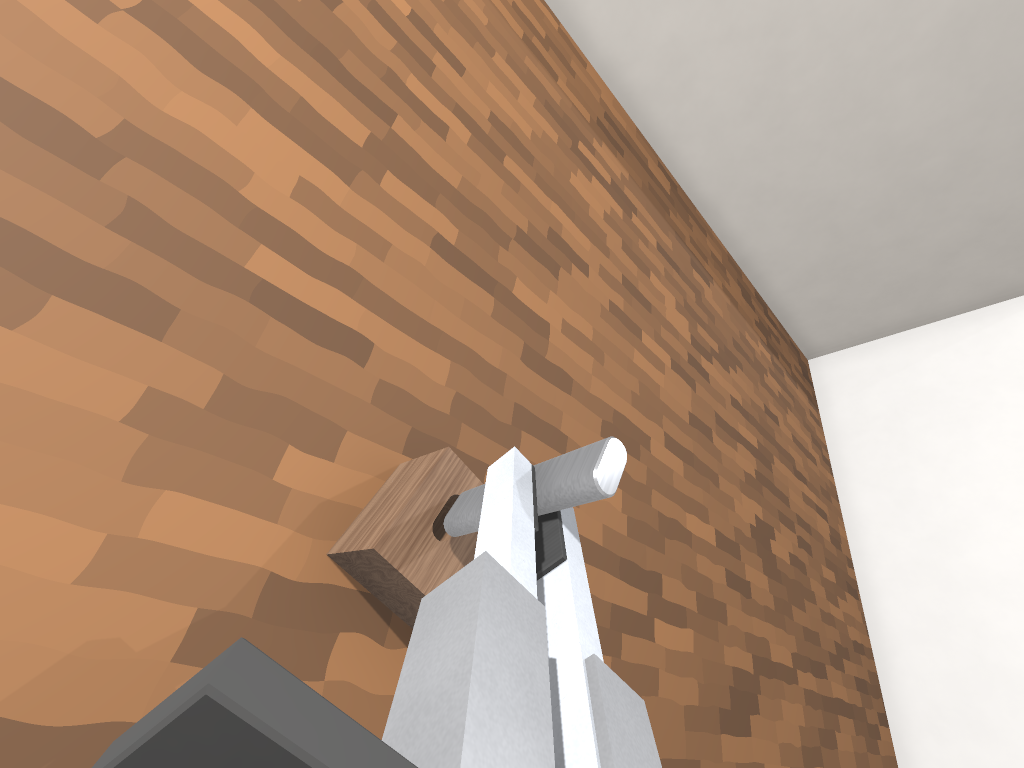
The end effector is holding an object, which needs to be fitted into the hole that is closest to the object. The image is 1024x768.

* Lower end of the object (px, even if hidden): x=460, y=513
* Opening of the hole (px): x=450, y=517
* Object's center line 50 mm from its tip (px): x=530, y=491
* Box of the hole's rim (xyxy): [432, 494, 466, 541]
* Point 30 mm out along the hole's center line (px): x=491, y=510
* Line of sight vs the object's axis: 34 degrees
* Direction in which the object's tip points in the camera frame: [-0.63, 0.36, 0.69]
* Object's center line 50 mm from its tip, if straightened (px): x=537, y=499
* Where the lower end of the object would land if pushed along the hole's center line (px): x=452, y=515

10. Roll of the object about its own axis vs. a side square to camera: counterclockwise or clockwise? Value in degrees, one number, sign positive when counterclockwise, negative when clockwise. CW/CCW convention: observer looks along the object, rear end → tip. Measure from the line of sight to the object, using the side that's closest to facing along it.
+35

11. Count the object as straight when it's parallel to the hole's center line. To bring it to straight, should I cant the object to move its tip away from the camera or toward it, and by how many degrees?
Tip toward the camera, 4°

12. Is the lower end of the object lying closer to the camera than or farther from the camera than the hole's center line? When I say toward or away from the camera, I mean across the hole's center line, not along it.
Farther

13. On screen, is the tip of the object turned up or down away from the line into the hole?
down
